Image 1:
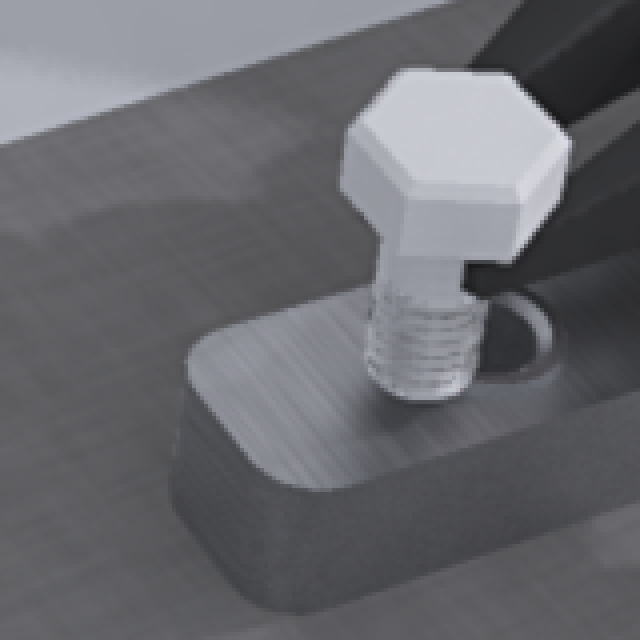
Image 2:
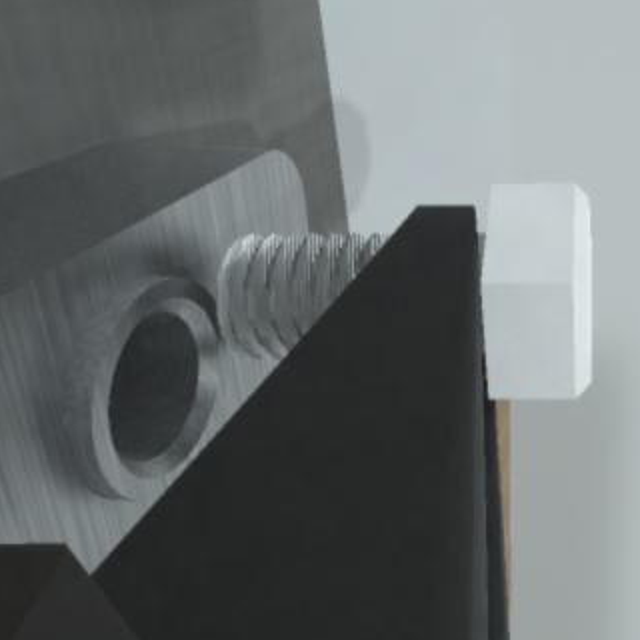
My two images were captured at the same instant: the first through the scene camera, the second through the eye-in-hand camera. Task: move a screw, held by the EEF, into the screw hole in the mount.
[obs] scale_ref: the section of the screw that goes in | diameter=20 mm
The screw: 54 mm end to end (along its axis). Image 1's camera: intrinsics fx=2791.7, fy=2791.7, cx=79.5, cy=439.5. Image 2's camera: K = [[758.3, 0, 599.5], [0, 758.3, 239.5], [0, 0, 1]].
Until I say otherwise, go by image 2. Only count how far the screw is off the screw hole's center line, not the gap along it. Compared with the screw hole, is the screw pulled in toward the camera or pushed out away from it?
Pushed out
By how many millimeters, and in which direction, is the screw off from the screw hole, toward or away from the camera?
13 mm away from the camera
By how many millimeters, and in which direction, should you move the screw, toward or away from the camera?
13 mm toward the camera
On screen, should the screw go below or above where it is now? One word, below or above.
below
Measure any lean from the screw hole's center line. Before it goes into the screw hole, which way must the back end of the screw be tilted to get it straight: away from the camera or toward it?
The back end must be tilted 2° toward the camera.
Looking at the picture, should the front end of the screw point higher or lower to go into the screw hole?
higher
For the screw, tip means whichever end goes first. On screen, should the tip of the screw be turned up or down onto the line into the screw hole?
up
